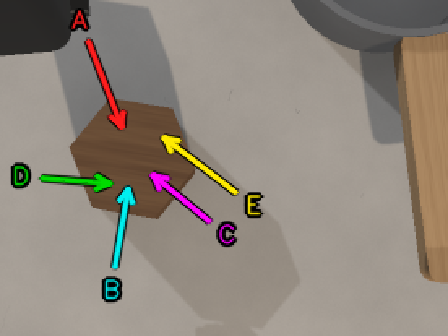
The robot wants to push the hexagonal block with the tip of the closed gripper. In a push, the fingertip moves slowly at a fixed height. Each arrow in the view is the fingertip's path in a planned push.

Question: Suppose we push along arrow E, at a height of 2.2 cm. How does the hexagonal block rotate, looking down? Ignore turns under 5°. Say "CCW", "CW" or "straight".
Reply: CCW
